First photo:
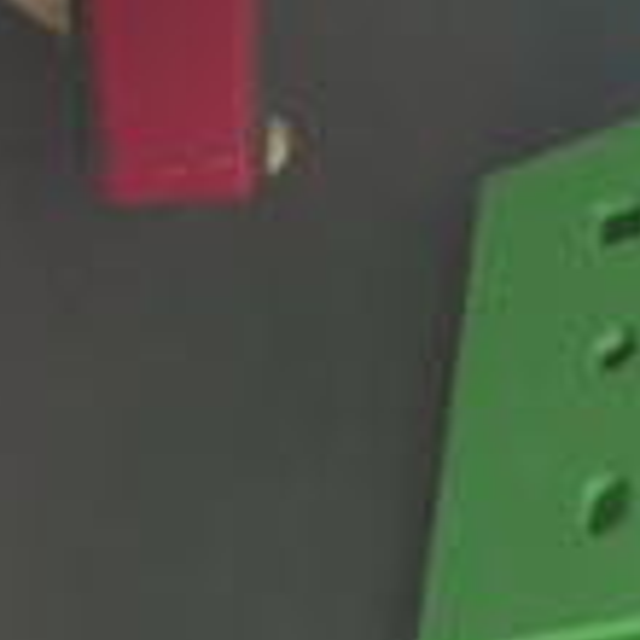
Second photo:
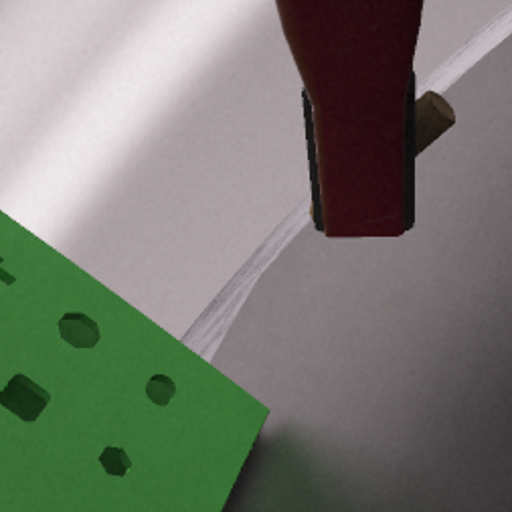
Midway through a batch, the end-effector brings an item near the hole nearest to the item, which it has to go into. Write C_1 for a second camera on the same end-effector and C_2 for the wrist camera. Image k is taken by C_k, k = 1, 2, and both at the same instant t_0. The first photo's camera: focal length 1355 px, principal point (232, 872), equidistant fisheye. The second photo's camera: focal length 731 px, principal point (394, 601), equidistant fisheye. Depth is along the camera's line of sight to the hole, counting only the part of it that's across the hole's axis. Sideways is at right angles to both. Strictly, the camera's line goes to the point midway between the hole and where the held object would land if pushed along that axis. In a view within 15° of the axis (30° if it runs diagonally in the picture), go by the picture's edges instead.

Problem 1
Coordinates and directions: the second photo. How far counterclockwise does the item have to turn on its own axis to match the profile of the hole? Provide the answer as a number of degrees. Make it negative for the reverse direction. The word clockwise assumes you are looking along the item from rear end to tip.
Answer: -15
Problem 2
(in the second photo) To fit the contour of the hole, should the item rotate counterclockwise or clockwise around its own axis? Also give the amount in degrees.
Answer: 15° clockwise
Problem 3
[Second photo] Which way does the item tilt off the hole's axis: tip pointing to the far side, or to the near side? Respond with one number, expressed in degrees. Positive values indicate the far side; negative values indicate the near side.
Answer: 0
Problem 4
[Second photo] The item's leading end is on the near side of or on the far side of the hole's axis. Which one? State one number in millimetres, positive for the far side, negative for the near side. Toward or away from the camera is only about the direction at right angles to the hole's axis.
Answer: -2.6
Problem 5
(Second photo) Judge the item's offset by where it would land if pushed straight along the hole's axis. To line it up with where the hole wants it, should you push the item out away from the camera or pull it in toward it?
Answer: Push out
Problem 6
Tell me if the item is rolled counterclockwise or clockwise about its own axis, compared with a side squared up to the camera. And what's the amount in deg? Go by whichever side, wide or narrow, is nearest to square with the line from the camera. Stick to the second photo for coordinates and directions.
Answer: 20° counterclockwise
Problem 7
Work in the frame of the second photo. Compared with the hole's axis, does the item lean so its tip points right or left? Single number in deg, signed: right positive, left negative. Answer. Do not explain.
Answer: 0
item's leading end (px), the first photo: (265, 156)
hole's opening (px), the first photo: (604, 502)
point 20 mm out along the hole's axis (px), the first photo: (513, 409)
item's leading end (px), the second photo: (322, 216)
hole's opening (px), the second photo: (160, 389)
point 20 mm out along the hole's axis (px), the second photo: (204, 338)
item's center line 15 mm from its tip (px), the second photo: (381, 160)
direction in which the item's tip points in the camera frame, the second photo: [-0.67, 0.33, 0.66]
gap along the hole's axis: 61.0 mm
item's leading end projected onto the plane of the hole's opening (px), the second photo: (156, 397)
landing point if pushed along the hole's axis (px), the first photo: (604, 485)
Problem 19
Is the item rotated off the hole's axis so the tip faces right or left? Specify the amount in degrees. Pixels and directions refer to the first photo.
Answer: 0°
